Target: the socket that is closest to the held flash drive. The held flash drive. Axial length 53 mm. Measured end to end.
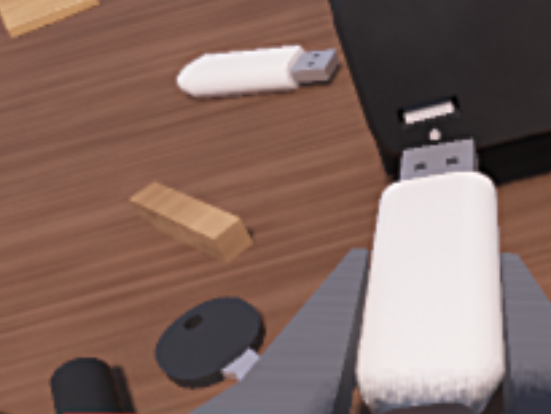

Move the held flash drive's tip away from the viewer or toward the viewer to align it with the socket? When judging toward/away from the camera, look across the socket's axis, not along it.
Away
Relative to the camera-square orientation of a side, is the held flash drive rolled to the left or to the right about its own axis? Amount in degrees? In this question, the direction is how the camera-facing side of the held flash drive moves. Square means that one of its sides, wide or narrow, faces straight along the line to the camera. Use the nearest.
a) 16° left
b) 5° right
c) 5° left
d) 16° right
a
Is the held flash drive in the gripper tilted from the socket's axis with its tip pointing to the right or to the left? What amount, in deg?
9° right
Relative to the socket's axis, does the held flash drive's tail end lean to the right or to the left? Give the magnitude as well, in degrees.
9° left
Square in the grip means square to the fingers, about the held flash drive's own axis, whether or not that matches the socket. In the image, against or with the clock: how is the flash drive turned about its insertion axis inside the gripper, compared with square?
against the clock
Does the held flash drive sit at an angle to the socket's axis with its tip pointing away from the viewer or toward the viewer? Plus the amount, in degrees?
0°
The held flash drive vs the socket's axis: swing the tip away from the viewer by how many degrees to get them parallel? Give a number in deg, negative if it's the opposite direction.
0
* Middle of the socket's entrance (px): (428, 112)
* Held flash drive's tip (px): (440, 154)
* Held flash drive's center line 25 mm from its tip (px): (435, 255)
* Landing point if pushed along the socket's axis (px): (425, 90)
